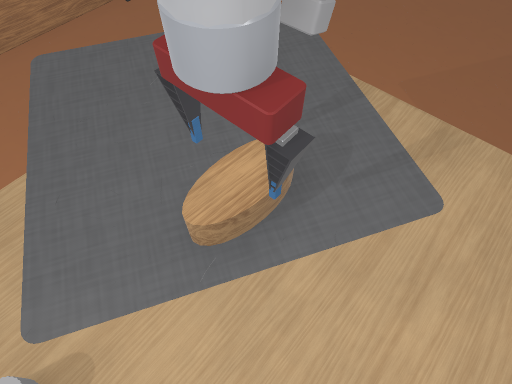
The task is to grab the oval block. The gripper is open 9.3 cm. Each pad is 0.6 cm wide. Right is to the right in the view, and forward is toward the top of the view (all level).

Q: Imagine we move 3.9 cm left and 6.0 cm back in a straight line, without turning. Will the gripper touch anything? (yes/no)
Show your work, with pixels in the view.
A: Path of the gripper's tip: [234, 165] to [185, 221]
Height above the table: 4.7 cm to 4.7 cm
Nothing is in the way.
Answer: no
